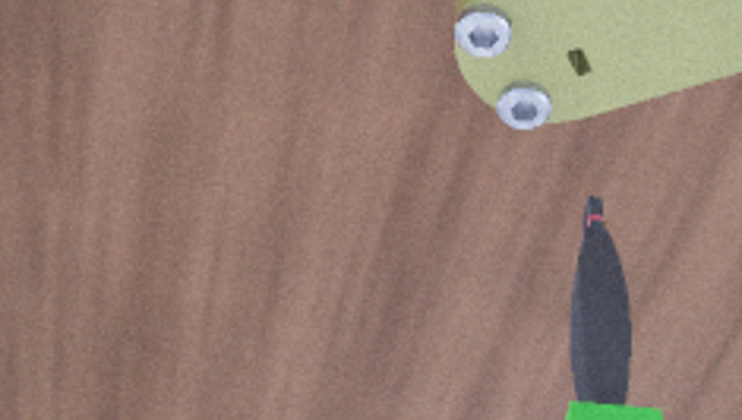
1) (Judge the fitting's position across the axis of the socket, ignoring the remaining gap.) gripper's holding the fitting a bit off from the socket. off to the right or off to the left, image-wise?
to the right

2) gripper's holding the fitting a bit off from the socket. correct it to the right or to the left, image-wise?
to the left

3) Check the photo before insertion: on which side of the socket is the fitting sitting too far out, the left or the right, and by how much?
The right, 1 mm

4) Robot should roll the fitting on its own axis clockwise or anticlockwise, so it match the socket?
anticlockwise
